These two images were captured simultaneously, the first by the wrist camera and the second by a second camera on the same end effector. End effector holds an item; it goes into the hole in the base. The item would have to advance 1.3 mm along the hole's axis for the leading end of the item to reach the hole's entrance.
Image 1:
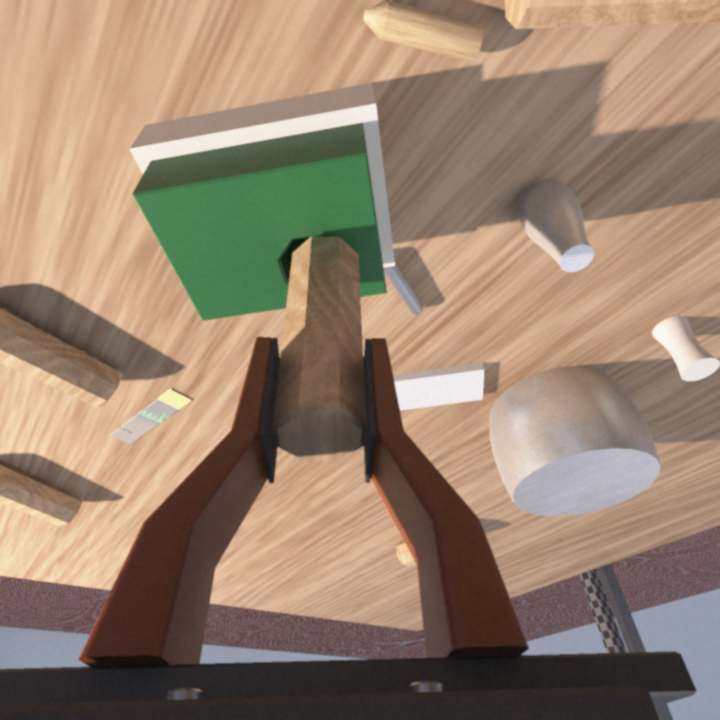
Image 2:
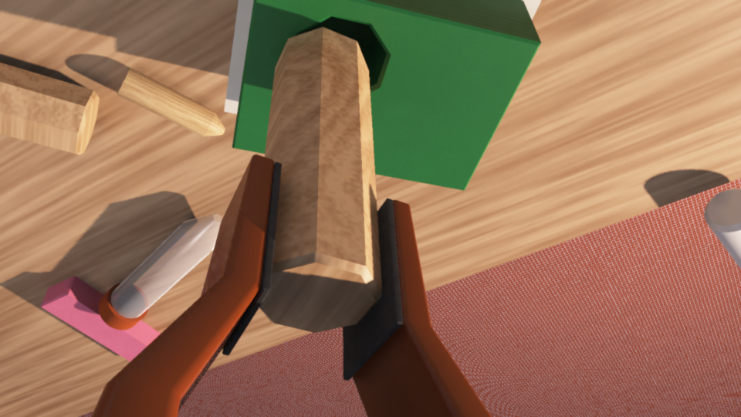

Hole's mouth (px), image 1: [315, 266]
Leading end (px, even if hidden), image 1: [325, 262]
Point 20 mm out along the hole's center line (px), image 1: [314, 303]
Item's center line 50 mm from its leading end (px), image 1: [322, 367]
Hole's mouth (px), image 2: [339, 61]
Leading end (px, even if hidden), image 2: [322, 66]
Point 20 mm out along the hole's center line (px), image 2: [339, 106]
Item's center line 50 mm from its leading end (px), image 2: [318, 204]
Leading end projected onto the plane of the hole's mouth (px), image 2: [322, 63]
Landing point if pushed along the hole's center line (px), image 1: [325, 260]
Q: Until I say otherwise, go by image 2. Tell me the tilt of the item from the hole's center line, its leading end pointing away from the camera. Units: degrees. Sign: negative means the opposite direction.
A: -1
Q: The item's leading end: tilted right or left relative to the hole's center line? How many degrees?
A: Left, 1 degree
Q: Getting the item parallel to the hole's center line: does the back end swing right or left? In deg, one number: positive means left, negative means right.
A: 1
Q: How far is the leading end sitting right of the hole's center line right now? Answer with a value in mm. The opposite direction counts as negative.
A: -4.5
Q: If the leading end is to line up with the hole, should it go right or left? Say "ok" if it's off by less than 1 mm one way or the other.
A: Right
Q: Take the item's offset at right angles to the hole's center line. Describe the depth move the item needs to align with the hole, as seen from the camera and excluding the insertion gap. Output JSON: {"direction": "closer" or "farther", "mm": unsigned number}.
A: {"direction": "closer", "mm": 0.8}
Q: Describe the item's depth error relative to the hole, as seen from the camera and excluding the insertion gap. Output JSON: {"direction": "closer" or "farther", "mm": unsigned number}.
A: {"direction": "farther", "mm": 0.8}
